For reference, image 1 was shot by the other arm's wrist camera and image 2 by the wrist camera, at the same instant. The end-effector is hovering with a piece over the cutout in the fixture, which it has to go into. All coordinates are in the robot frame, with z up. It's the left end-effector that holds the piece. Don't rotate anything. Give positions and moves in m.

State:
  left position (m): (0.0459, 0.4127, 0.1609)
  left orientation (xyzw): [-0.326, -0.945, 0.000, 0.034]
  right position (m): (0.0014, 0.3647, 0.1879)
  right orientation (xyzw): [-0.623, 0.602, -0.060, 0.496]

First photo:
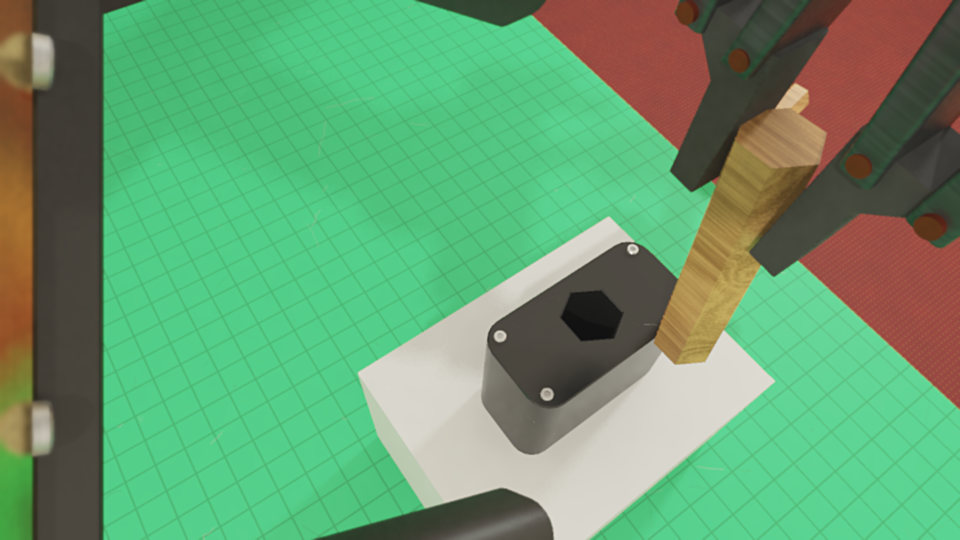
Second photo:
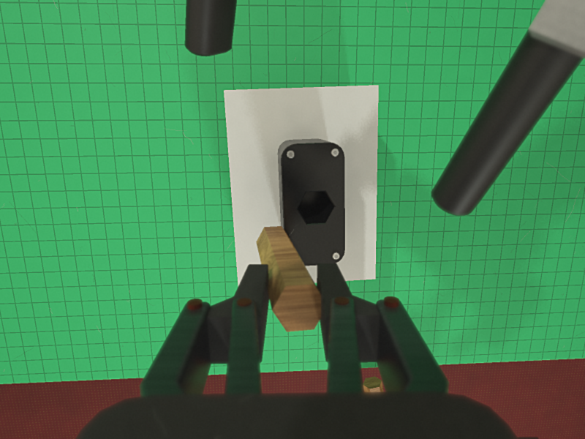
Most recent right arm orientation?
[-0.623, 0.602, -0.060, 0.496]

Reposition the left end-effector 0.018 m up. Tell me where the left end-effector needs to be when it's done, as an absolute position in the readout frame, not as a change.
(0.0459, 0.4127, 0.1789)

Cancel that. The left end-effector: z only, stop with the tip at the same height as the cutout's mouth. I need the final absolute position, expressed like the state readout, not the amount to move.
(0.0459, 0.4127, 0.1600)
